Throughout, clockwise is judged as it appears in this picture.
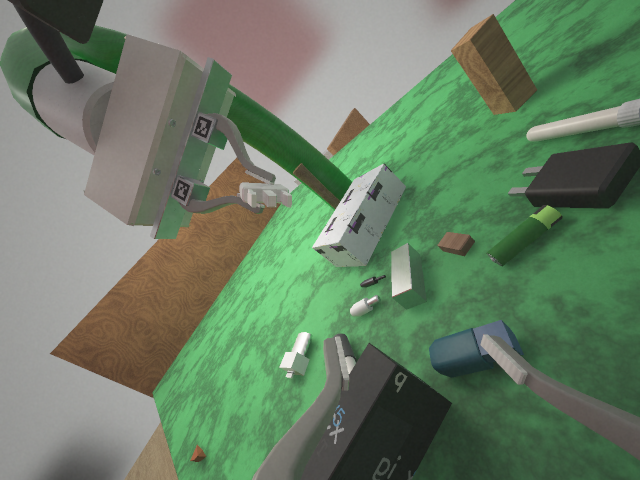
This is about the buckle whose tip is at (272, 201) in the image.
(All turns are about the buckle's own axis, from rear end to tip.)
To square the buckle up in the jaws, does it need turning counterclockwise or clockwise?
Clockwise
